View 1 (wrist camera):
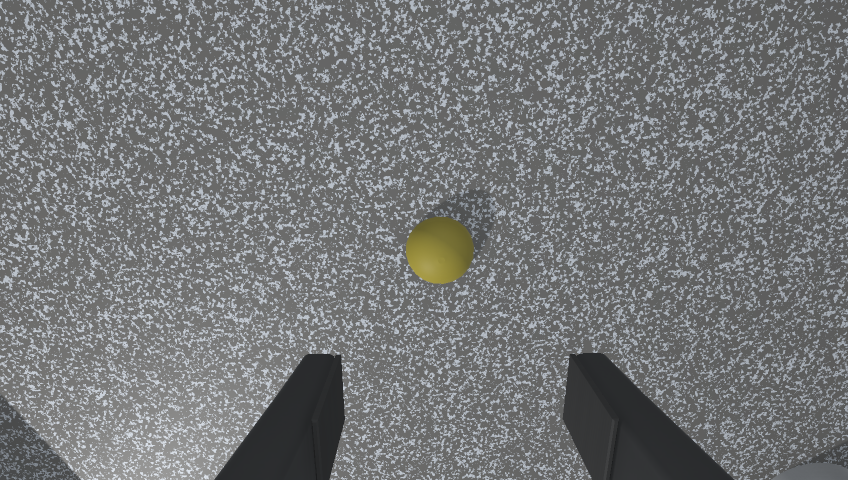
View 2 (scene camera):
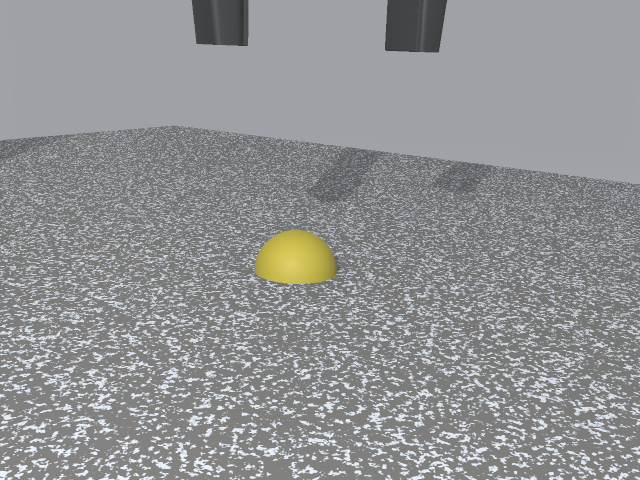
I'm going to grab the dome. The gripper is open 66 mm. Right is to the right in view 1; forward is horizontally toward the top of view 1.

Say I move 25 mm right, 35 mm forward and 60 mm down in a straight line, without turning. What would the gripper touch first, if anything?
Nothing
